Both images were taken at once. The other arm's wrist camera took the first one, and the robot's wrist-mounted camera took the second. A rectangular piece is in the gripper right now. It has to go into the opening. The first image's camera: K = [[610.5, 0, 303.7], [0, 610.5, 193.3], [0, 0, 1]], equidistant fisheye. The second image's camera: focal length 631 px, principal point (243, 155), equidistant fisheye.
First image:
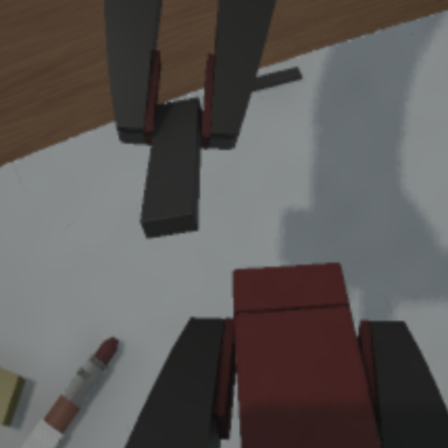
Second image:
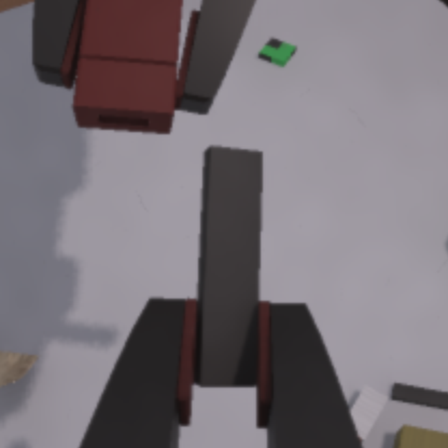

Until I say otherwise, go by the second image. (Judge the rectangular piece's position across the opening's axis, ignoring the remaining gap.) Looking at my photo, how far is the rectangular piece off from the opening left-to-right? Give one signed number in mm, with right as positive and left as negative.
+18.6 mm

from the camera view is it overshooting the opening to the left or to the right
to the right

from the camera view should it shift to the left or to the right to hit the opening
to the left

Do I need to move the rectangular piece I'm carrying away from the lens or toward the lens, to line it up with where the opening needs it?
I need to move it away from the lens.

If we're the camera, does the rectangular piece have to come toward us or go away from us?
away from us
